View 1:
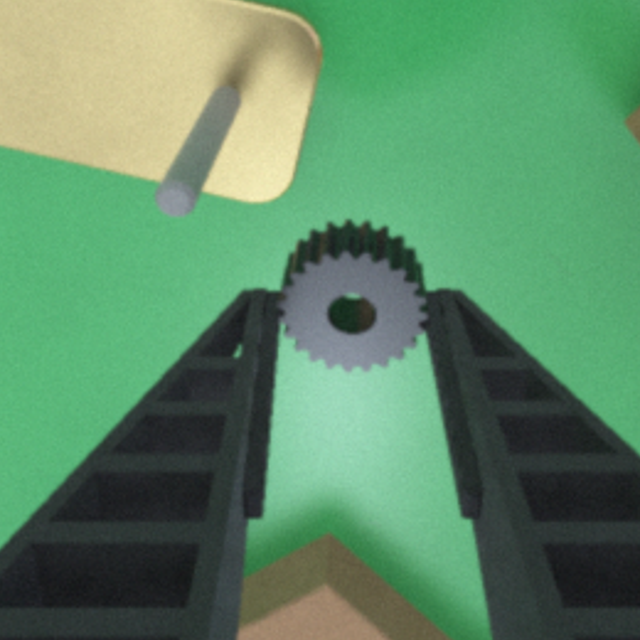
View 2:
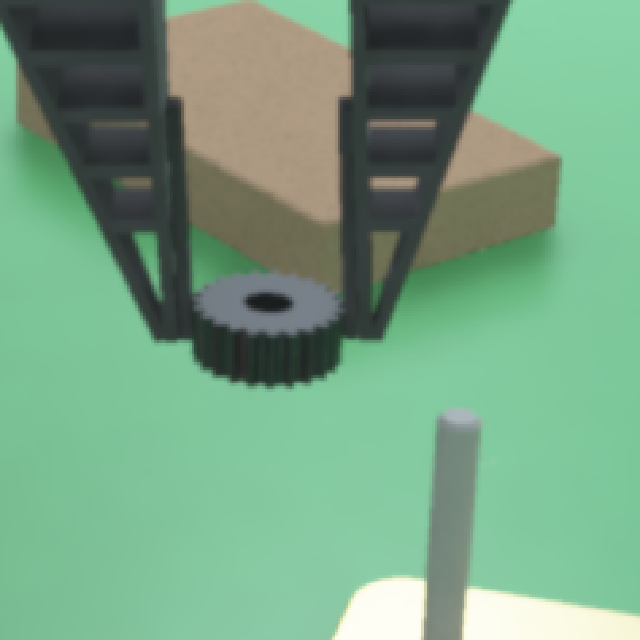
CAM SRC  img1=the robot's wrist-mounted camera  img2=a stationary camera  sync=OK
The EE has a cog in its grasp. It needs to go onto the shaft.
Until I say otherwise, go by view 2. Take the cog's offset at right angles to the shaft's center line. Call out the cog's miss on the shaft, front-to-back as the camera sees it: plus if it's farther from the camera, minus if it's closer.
+10 mm
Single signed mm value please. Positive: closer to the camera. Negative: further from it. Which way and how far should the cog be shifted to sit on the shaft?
10
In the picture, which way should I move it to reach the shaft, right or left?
right
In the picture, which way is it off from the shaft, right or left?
left
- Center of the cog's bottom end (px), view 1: (353, 278)
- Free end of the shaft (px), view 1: (173, 202)
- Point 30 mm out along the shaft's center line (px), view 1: (99, 346)
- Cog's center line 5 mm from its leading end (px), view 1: (352, 301)
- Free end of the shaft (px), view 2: (459, 416)
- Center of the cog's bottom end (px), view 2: (266, 356)
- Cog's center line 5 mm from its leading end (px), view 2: (267, 322)
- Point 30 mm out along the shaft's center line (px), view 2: (475, 207)
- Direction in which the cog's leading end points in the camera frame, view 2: [-0.08, 0.85, 0.53]
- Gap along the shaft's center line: 2 mm
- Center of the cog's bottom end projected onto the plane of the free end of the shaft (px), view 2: (266, 368)
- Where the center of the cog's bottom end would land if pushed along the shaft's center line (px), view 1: (354, 270)
